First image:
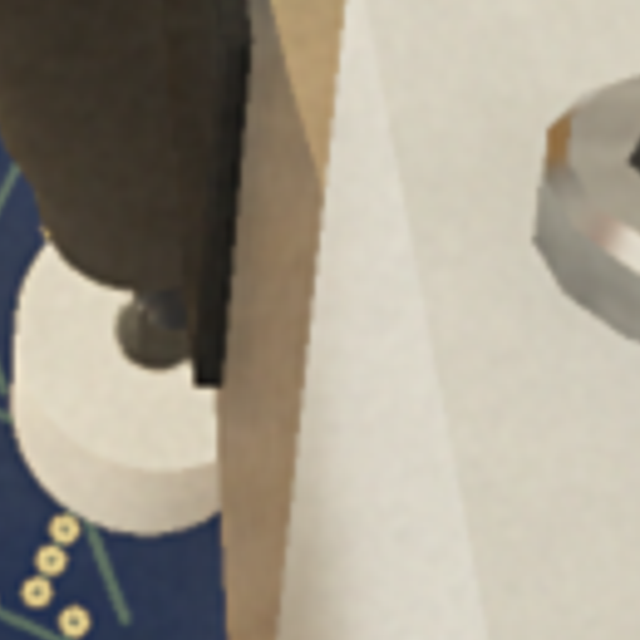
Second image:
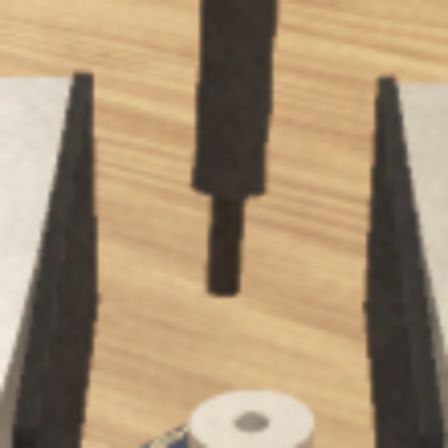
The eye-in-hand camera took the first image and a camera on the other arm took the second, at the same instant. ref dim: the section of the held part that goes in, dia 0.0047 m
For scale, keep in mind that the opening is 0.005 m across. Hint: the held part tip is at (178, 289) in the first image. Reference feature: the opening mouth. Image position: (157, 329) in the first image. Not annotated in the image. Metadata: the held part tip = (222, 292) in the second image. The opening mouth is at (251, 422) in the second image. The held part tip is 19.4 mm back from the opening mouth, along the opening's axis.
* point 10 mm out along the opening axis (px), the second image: (250, 359)
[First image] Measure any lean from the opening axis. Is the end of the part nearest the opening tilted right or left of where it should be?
right
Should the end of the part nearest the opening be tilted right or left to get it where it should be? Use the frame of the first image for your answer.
left
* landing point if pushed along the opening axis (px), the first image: (155, 394)
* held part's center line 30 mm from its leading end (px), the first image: (96, 60)
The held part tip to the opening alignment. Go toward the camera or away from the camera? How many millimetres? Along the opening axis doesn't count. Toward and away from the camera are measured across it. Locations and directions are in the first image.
away, 4 mm
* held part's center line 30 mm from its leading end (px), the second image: (235, 72)
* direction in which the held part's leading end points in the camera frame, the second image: [-0.06, 0.95, 0.30]
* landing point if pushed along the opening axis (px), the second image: (225, 416)
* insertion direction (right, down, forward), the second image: [0.02, 0.89, 0.46]
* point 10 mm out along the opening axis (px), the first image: (169, 275)
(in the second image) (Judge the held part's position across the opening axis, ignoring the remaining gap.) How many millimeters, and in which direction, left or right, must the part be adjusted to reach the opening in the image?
4 mm, right
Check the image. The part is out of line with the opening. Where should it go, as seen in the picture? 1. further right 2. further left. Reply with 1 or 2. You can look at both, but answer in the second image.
1
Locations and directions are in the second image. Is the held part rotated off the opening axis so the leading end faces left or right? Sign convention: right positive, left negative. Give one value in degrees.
-5
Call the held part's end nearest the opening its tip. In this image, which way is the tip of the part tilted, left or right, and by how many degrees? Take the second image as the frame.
Left, 5 degrees
